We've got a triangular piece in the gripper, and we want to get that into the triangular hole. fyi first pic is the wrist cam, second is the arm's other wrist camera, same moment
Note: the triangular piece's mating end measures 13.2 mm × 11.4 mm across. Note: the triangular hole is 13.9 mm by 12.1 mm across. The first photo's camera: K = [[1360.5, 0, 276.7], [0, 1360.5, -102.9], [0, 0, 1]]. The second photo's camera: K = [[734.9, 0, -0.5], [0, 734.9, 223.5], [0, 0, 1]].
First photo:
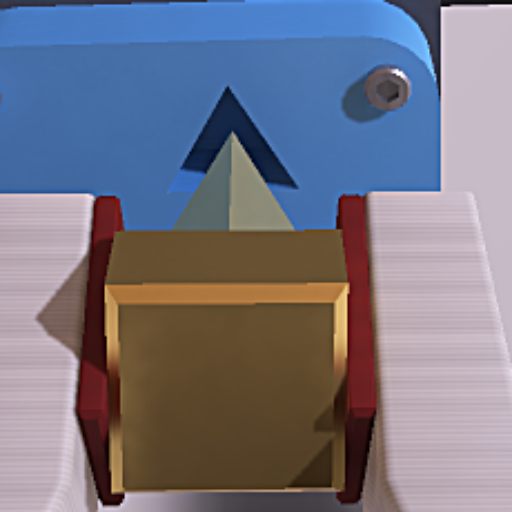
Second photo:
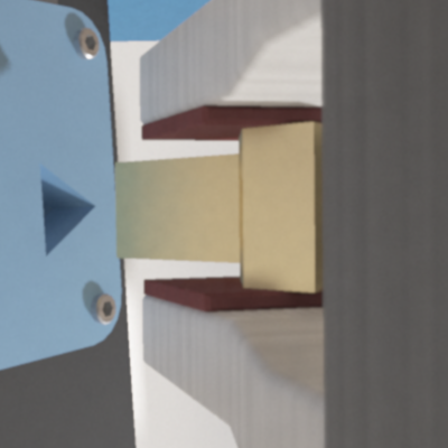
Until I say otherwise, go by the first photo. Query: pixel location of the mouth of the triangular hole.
(231, 155)

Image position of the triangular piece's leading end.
(233, 201)

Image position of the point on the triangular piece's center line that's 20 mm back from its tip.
(229, 317)

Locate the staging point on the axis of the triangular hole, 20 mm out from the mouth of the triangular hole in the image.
(220, 260)

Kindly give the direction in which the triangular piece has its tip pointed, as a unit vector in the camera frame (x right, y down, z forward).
[-0.02, -0.25, 0.97]

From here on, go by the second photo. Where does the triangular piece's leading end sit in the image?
(129, 210)

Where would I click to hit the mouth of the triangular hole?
(61, 208)

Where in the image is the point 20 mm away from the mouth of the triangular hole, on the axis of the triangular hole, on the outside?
(171, 201)

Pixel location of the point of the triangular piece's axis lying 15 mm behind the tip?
(226, 208)

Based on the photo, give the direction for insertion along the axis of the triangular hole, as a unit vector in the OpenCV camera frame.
[-0.67, 0.03, 0.74]

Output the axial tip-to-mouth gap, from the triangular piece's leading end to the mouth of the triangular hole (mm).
11.9

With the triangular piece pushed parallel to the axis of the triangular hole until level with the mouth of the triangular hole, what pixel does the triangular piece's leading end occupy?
(67, 213)

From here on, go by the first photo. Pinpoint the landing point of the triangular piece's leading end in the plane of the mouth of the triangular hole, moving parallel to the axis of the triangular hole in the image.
(238, 144)

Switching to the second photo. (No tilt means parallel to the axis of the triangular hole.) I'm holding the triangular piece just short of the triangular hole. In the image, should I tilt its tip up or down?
Down

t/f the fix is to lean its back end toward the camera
true

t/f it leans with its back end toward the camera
false

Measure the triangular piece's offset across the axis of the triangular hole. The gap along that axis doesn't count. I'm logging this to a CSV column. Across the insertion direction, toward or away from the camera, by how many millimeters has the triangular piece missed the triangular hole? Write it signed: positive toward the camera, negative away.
-1.3

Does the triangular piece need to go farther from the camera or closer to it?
Closer to the camera, by 1.3 mm.

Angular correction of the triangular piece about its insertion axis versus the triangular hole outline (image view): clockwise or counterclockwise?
counterclockwise

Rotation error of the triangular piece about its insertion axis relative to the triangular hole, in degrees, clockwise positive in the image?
+2

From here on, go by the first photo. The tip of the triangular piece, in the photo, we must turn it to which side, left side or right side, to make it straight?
right

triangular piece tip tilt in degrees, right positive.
-2

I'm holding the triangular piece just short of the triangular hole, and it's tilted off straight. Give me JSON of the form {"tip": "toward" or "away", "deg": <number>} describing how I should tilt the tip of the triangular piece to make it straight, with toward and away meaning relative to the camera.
{"tip": "toward", "deg": 2}

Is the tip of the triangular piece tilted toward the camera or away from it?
away
